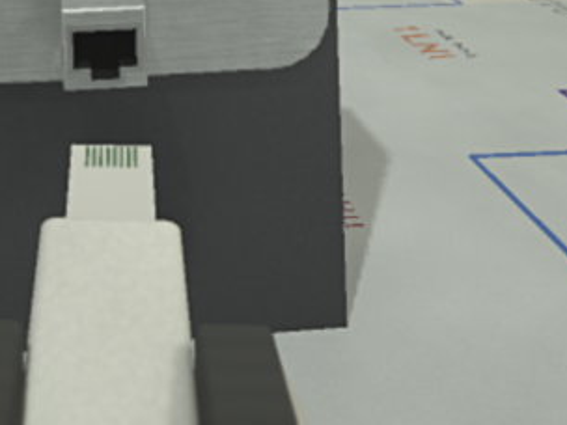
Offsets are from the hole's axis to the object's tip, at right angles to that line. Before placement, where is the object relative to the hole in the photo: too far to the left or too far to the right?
It's too far to the left.

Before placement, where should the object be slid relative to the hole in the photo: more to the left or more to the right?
It should be slid more to the right.

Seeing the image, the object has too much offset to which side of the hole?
The left

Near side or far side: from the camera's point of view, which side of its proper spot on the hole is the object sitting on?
Far side

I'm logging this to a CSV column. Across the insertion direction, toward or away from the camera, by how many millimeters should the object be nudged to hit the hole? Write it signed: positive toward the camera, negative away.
6

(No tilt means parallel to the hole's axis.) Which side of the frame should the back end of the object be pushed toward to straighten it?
Right

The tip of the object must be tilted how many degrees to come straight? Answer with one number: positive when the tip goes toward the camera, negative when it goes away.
-14°

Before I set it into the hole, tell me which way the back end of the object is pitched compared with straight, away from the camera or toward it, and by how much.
Away from the camera by 14°
